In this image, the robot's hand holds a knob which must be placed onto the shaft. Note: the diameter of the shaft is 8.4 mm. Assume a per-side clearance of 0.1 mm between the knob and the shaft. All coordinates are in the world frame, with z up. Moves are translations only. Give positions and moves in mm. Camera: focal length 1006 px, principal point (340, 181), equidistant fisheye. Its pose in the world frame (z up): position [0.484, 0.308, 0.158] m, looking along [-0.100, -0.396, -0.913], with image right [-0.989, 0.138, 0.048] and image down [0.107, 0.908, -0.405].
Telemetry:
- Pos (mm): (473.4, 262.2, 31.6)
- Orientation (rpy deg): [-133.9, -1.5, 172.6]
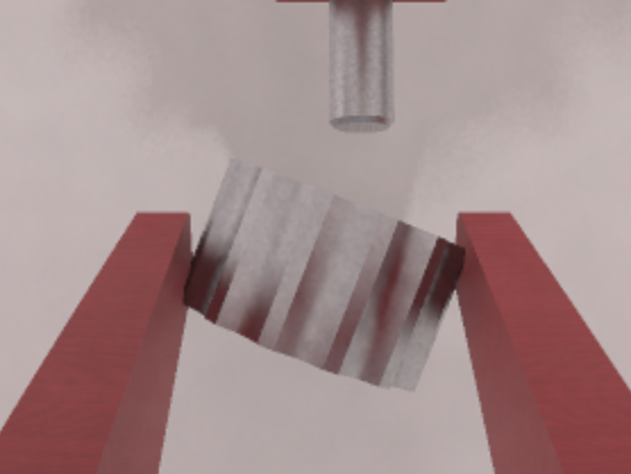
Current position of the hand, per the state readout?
(473.4, 262.2, 31.6)
